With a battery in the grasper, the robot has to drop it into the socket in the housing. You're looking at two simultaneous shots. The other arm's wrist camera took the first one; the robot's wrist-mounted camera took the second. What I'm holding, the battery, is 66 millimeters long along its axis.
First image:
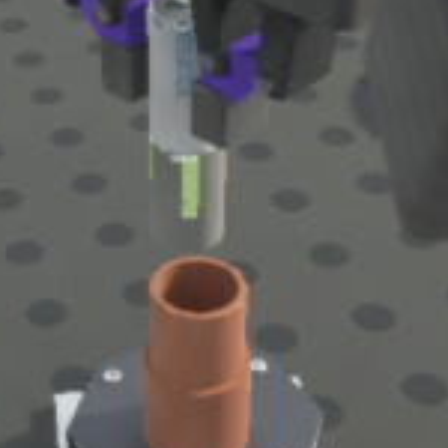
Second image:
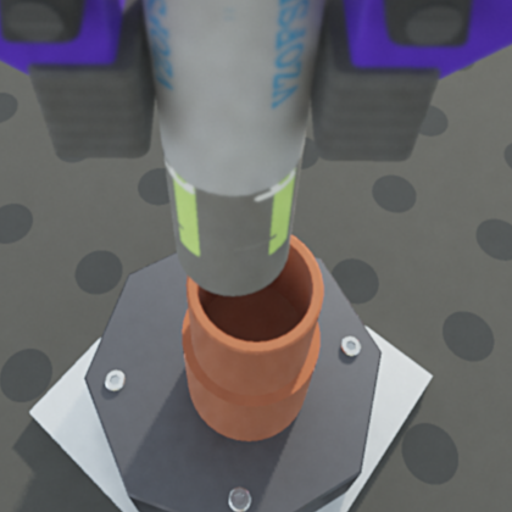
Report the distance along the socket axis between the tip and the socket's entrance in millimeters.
15.5 mm
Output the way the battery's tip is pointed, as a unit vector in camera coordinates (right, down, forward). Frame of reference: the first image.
[0.07, 0.84, 0.53]
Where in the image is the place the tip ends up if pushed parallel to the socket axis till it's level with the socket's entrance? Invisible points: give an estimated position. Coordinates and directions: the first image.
(186, 278)
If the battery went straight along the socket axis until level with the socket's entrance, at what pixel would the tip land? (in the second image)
(232, 283)
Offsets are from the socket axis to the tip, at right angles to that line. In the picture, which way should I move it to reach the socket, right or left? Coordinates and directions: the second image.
right
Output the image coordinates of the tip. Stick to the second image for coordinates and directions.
(232, 243)
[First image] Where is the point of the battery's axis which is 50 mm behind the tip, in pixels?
(188, 60)
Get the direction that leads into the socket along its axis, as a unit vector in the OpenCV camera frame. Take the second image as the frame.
[0.00, 0.63, 0.78]
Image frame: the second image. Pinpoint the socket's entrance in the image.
(254, 284)
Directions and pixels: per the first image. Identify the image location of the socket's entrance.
(197, 286)
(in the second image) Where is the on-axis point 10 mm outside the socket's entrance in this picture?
(256, 259)
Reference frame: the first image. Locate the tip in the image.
(186, 231)
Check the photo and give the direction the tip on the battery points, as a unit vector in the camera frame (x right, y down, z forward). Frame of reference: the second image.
[0.01, 0.63, 0.77]
